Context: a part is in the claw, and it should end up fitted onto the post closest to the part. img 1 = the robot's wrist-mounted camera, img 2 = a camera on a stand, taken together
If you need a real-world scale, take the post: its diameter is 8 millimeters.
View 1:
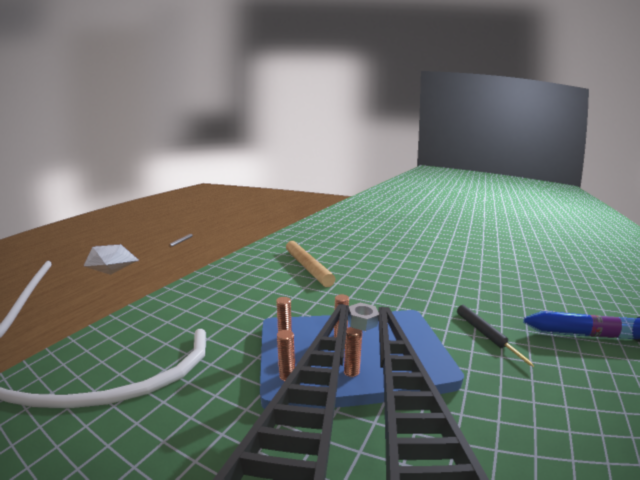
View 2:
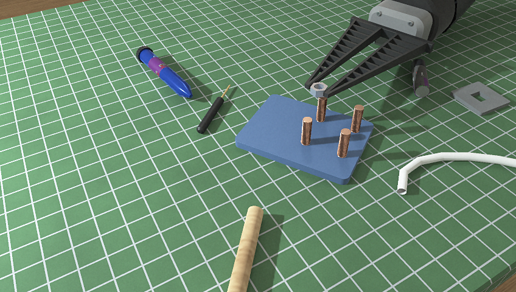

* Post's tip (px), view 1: (354, 330)
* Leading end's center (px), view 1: (362, 322)
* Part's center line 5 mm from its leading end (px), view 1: (363, 313)
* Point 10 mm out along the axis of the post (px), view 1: (355, 311)
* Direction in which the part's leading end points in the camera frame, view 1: [-0.08, 0.94, 0.33]
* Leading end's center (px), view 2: (318, 93)
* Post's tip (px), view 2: (323, 96)
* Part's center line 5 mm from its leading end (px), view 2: (319, 88)
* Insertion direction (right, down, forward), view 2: [0.02, 0.72, 0.69]
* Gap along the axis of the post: 3.1 mm
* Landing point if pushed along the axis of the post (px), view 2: (318, 96)
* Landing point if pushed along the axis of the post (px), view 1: (361, 328)
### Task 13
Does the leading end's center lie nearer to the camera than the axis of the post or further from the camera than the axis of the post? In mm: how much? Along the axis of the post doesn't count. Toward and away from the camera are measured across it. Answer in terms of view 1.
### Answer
Further, 2.0 mm
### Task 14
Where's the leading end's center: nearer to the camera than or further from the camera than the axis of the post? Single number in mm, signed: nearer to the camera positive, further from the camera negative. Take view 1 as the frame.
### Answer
-2.0
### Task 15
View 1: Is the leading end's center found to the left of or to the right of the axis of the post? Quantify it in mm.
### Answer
Right, 3.4 mm
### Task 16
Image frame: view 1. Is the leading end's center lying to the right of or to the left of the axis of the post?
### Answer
Right
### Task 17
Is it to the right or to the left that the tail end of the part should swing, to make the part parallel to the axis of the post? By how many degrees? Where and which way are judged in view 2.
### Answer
Right, 2°
